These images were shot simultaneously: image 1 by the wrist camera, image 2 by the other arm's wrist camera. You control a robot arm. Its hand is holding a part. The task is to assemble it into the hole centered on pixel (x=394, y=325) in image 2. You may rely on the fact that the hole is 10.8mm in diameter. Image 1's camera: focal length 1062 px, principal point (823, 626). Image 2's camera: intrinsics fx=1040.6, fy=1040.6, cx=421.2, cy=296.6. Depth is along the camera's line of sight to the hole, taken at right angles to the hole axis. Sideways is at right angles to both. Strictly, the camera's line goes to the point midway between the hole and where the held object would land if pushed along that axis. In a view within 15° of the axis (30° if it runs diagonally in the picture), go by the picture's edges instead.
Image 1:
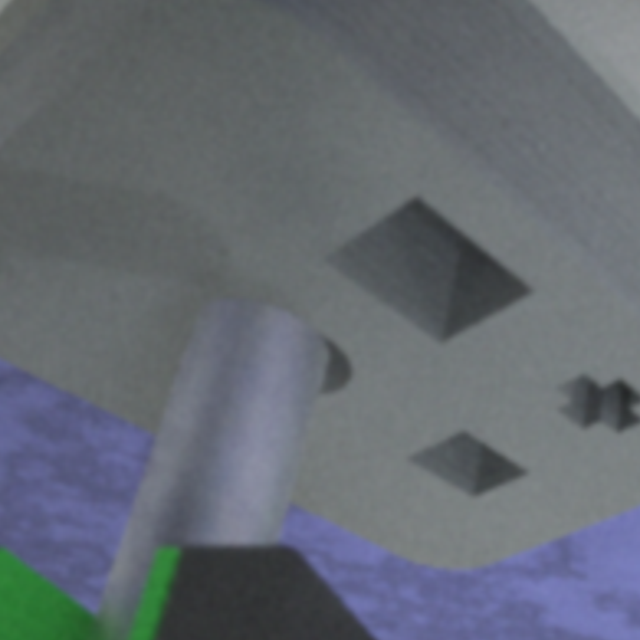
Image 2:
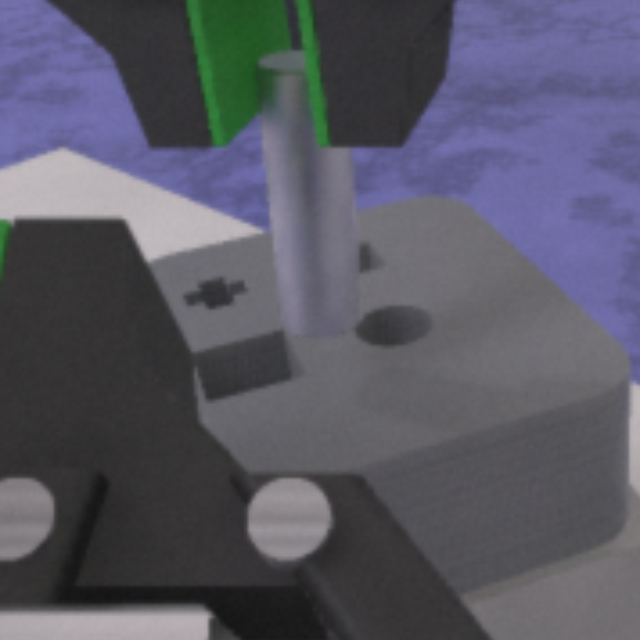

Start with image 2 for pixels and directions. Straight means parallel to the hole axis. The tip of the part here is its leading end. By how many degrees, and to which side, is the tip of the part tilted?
3° to the left
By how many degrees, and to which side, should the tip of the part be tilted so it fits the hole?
3° to the right
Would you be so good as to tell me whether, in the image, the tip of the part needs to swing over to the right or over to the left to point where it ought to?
It needs to swing 3° over to the right.
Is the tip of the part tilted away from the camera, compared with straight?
No
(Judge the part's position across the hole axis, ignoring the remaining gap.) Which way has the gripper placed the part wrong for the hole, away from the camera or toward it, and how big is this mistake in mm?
Toward the camera, 10.3 mm.
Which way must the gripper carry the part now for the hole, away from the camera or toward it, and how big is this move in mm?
Away from the camera, 10.3 mm.
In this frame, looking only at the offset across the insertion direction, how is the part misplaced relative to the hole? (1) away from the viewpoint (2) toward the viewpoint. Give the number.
2
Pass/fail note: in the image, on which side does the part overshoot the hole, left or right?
Left
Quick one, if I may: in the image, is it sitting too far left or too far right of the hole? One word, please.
left
